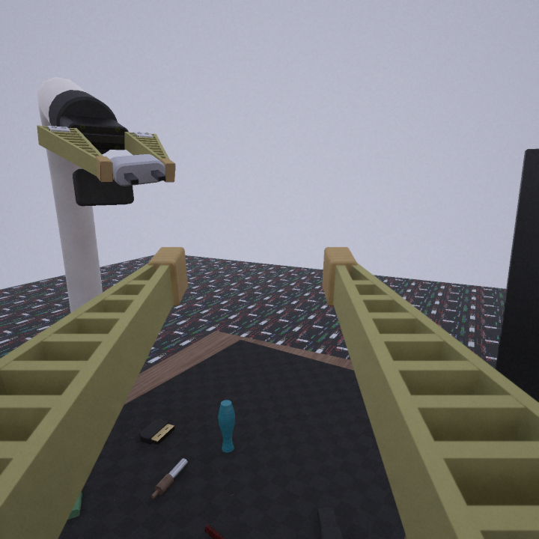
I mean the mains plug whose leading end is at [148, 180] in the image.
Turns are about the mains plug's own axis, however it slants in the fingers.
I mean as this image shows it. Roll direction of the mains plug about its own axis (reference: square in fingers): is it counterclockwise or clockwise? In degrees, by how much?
Counterclockwise, 7°

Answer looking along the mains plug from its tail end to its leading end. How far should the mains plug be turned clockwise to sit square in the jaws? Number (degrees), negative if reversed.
-7

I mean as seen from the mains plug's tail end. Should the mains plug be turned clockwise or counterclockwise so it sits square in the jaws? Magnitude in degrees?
Counterclockwise, 7°

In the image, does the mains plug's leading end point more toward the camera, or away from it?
Toward

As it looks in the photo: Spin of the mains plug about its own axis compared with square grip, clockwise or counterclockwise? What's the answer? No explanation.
Counterclockwise
